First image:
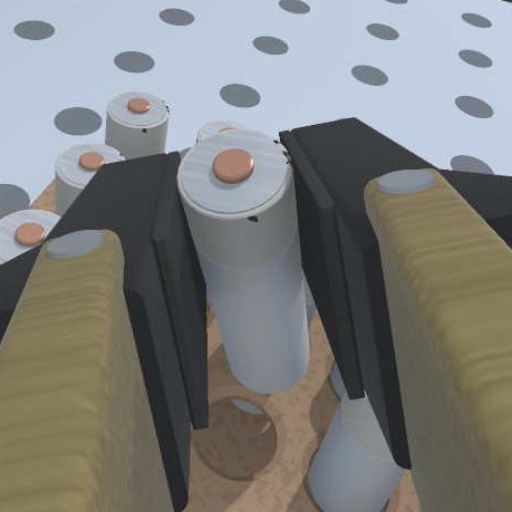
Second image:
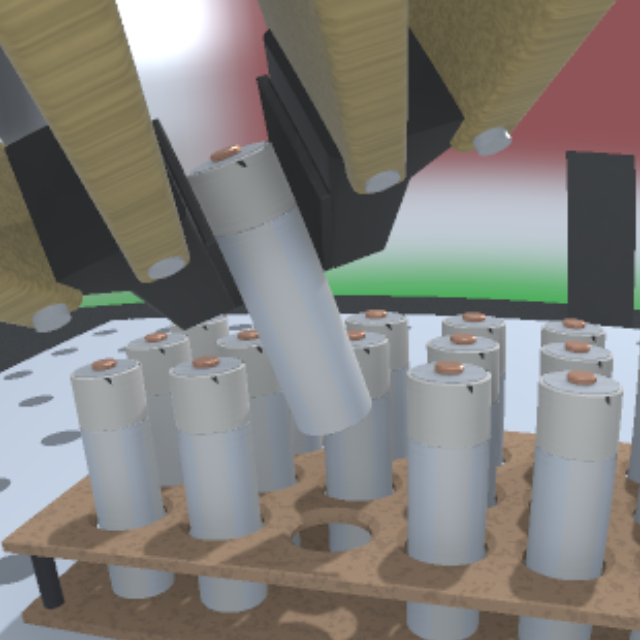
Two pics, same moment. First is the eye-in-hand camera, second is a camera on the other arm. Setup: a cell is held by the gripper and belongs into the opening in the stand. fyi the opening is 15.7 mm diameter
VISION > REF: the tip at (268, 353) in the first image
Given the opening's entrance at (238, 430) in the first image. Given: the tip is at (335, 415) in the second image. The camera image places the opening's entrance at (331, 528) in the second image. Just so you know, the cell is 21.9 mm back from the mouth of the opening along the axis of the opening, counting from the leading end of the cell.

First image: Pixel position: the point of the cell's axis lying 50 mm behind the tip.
(233, 169)
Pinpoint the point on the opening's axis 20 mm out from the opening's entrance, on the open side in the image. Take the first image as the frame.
(257, 370)
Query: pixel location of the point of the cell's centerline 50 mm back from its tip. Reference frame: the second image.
(227, 156)
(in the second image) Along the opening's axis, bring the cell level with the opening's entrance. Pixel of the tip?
(340, 522)
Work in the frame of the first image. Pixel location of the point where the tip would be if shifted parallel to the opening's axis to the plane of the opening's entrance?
(247, 419)
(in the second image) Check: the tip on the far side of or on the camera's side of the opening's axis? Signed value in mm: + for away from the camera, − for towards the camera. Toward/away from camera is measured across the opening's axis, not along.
2.3
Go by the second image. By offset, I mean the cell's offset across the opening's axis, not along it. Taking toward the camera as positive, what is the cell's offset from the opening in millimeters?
-2.3 mm
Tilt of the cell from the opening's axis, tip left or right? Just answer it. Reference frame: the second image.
Right
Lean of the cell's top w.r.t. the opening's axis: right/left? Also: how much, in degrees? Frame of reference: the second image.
Left, 16°
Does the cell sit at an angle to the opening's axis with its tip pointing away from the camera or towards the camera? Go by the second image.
Away
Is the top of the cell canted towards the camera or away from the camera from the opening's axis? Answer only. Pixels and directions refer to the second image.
Towards
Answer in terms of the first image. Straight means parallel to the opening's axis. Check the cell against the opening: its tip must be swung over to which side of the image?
Left
